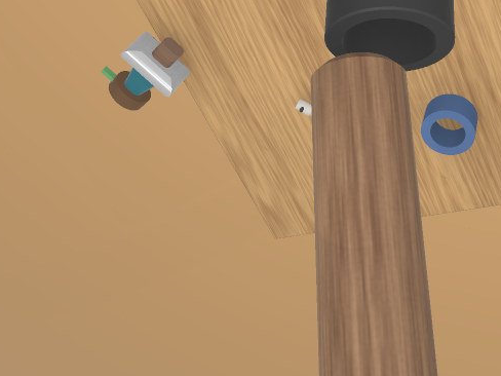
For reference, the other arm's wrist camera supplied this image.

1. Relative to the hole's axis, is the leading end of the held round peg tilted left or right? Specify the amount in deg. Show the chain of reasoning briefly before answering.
Leading end at [358, 70]
50 mm back along its center line: [375, 339]
If it were straight, that would be at [348, 339]
The difference has a component of 27.7 px right
At about 6.05 px/mm, that's 27.7 / 6.05 = 4.6 mm
Its back end leans asin(4.6 / 50) = 5° that way, so its leading end points left
Answer: 5° left

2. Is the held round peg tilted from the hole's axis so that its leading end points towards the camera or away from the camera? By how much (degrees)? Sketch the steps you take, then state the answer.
If it were straight, the held round peg would be seen about 63° from end-on
It's seen about 63° from end-on
Its back end leans 63 - 63 = 0°
Answer: 0°

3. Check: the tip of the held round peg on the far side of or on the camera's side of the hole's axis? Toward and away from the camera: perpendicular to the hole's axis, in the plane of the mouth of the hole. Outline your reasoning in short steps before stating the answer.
Leading end at [358, 70], hole at [389, 43]
Gap along the axis ≈ 5.4 mm
Pushed straight in, it lands at [358, 46]
Its miss has a component of 4.0 px away from the camera
Scale that way ≈ 2.41 px/mm
Offset = 4.0 / 2.41 = 1.7 mm
Answer: Far side
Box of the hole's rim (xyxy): [341, 18, 437, 65]
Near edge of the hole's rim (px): [391, 18]
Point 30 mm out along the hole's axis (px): [387, 188]
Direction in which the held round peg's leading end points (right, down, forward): [-0.06, -0.88, 0.47]
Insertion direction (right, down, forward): [0.03, -0.88, 0.47]
